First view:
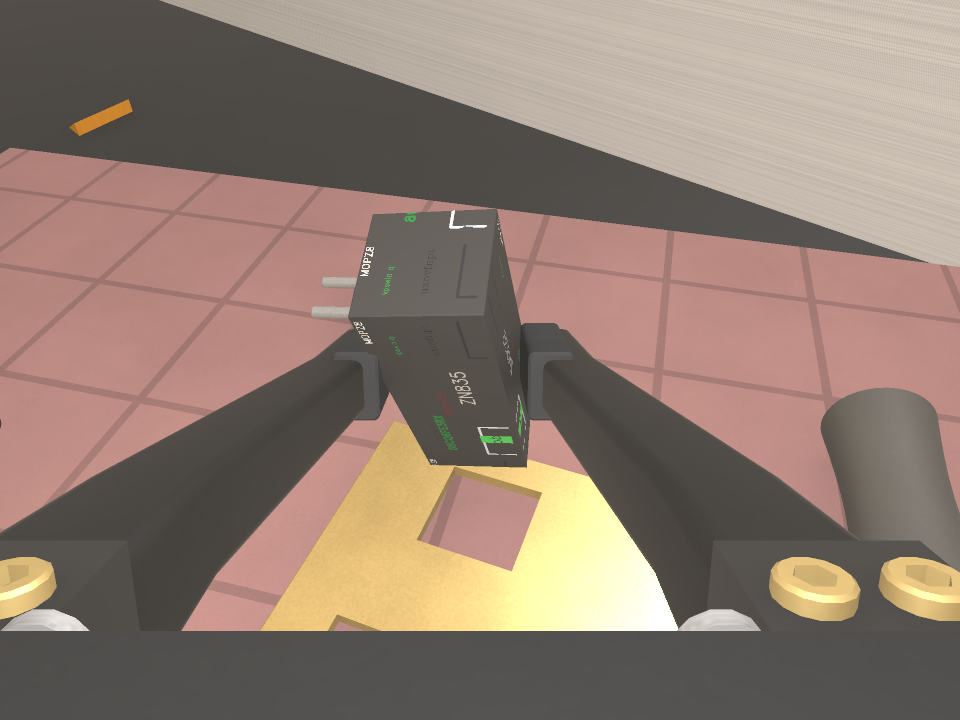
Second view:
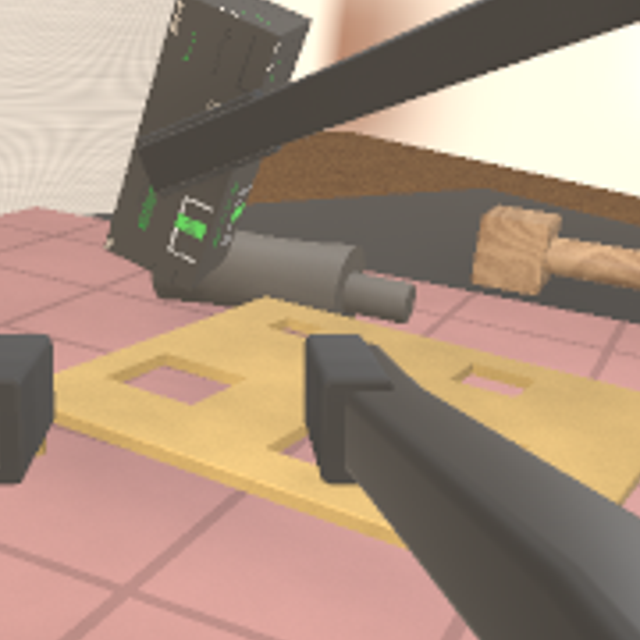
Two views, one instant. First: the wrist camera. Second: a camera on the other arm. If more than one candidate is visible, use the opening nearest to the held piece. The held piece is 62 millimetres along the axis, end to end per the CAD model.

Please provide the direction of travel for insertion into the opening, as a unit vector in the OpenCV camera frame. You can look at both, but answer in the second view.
[-0.08, 0.93, 0.35]
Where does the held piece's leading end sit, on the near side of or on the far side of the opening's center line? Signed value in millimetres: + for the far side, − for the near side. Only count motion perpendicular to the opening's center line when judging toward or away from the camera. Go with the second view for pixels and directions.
1.6
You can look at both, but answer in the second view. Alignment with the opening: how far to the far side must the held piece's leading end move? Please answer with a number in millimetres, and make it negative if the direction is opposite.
-1.6
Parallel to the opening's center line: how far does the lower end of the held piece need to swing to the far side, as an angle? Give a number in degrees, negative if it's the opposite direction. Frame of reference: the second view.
-13.3
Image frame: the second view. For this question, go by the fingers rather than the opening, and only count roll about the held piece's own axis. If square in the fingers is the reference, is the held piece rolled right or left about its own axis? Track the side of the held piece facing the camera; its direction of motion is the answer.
Left
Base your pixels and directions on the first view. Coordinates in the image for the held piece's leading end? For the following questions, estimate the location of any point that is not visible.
(483, 422)
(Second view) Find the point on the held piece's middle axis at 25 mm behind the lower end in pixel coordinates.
(196, 161)
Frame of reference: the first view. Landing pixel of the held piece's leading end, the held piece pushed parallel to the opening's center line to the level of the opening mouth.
(482, 499)
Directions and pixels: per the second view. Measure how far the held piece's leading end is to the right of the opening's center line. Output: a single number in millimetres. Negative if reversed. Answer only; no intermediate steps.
-5.0
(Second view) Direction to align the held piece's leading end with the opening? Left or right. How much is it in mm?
Right, 5.0 mm
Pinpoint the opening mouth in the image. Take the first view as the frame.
(481, 515)
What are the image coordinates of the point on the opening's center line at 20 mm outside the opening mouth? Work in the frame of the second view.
(183, 301)
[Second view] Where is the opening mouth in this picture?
(177, 377)
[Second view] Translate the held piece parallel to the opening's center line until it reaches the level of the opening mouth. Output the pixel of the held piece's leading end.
(158, 374)
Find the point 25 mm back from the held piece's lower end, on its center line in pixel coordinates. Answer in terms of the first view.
(464, 370)
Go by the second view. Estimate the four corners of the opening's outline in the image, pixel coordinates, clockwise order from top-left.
(103, 377), (165, 353), (248, 378), (191, 405)
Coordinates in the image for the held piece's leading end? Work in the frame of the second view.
(166, 254)
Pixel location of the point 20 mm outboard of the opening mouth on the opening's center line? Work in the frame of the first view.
(481, 467)
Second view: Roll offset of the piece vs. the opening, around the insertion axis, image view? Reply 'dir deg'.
ccw 13.4
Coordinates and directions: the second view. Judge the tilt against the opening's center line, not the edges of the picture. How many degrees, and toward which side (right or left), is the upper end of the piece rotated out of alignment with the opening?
12.8° to the right
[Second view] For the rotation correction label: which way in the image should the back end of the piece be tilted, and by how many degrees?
Left, 12.8°
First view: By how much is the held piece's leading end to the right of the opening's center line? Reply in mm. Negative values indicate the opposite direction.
0.4
